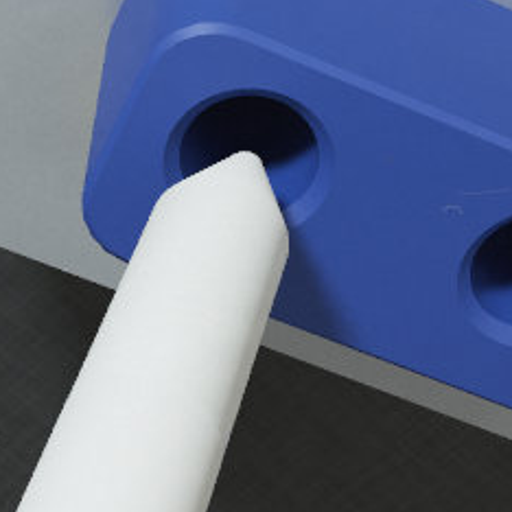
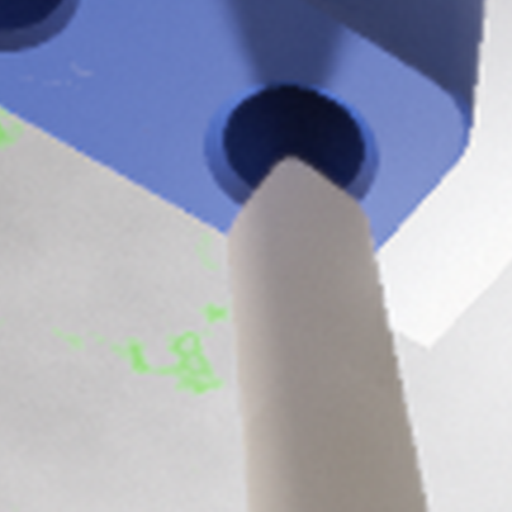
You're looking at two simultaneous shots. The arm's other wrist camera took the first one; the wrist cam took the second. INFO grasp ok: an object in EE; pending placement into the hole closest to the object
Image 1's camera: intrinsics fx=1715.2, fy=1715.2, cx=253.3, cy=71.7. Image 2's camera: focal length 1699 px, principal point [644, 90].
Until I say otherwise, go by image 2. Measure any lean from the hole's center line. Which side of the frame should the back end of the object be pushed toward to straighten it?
Left

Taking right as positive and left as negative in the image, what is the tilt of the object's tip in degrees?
-12°

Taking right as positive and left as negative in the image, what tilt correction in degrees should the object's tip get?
12°

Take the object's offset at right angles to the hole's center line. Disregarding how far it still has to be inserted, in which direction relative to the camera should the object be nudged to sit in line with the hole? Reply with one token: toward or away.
toward

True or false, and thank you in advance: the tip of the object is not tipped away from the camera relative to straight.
False

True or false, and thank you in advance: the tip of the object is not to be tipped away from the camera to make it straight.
True
